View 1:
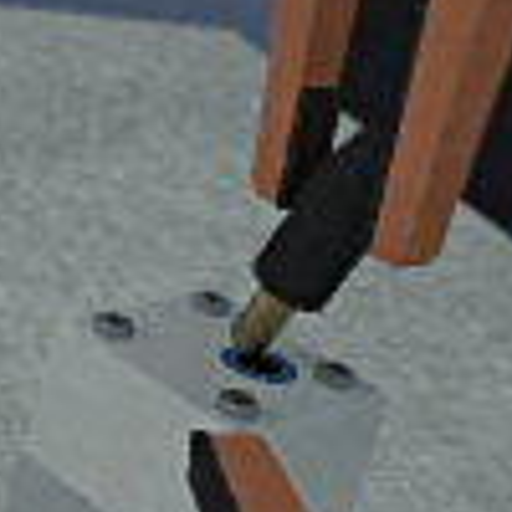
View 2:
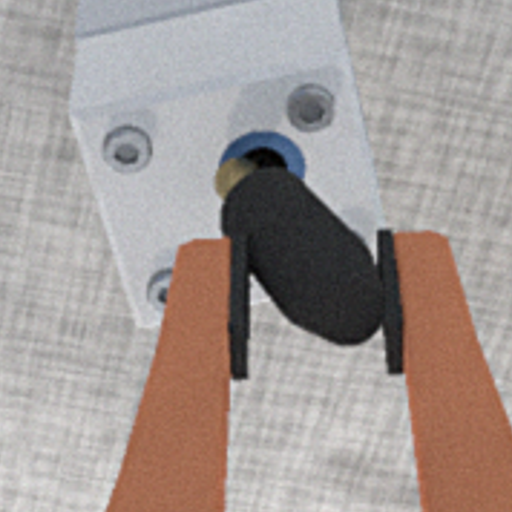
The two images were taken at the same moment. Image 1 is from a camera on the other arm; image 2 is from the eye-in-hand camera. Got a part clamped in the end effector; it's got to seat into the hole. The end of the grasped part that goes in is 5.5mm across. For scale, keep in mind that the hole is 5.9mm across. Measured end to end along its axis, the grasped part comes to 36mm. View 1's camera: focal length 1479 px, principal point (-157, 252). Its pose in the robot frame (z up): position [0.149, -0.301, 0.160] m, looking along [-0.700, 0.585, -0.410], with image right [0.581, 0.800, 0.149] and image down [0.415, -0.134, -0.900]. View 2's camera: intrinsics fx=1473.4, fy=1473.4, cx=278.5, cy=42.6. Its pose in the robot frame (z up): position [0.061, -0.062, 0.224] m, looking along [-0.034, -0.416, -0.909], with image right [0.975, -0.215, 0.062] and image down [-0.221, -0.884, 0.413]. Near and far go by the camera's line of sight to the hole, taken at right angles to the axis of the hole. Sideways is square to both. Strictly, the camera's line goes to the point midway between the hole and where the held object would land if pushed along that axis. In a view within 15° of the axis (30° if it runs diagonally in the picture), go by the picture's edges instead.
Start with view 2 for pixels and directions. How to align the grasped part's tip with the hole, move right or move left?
right

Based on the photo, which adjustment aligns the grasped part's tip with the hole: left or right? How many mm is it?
right, 3.3 mm

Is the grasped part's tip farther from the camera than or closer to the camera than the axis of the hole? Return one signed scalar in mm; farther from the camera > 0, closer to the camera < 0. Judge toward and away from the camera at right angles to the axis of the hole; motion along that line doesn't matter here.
0.0

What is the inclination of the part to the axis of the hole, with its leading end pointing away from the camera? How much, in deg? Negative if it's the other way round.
6

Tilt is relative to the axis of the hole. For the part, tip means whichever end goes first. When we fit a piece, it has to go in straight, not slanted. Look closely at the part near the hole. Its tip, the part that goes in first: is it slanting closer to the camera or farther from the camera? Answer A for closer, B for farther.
B

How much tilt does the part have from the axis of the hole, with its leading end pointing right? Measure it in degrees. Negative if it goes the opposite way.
-17

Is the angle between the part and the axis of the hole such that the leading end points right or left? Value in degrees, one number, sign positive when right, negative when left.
-17
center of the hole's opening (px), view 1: (258, 364)
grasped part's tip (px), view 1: (244, 343)
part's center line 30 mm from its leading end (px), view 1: (372, 170)
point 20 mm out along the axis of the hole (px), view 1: (300, 226)
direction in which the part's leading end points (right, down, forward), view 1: [-0.36, 0.74, 0.57]
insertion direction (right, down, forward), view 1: [-0.15, 0.90, 0.41]
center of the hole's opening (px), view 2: (262, 169)
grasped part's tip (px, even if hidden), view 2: (234, 177)
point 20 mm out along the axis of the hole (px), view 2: (272, 264)
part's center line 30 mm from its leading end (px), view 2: (331, 287)
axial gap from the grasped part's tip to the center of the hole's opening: 1.2 mm
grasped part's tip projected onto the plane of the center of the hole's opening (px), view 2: (234, 171)
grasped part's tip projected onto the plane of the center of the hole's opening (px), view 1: (242, 352)

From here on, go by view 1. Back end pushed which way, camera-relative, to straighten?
Away from the camera.

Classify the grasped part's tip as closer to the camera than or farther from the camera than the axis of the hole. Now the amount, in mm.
farther, 2.2 mm
